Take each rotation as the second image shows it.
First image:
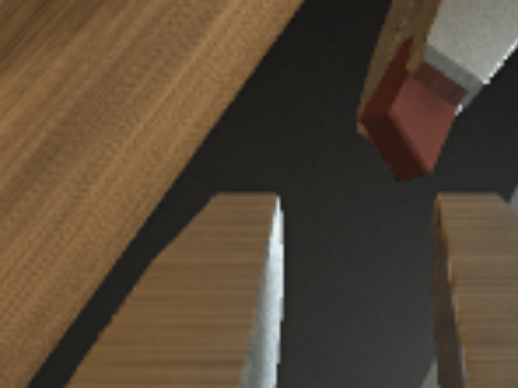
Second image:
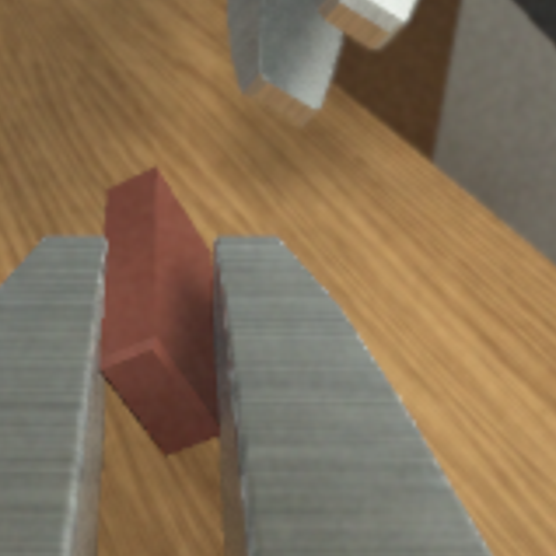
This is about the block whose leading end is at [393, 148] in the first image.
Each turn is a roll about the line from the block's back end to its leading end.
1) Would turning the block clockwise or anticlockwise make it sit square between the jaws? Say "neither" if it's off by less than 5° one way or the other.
Clockwise
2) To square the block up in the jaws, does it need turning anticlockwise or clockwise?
Clockwise
